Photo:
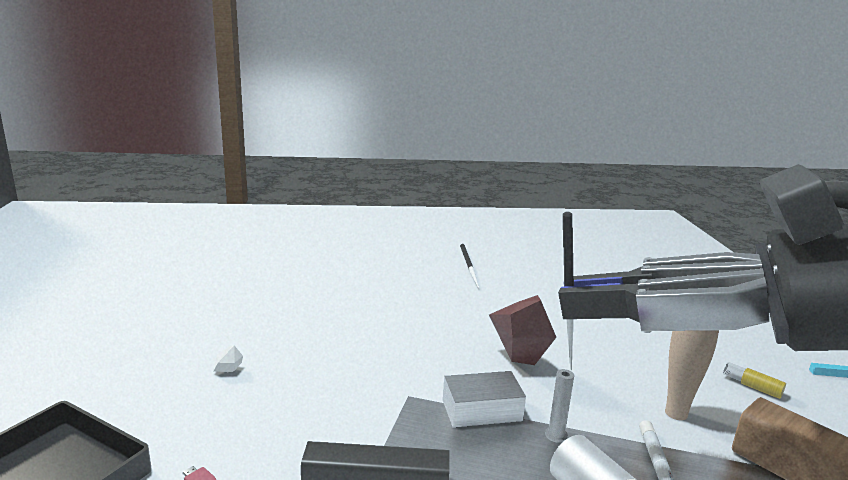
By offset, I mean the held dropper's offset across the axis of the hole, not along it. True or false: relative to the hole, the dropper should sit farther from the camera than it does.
True

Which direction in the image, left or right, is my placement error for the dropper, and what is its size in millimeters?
Right, 3 mm

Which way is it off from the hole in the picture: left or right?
Right

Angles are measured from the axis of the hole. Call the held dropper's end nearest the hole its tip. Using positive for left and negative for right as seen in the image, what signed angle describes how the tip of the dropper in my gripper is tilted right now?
-8°

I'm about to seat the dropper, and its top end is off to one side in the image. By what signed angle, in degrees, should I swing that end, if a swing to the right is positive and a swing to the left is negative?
8°

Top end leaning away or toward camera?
toward
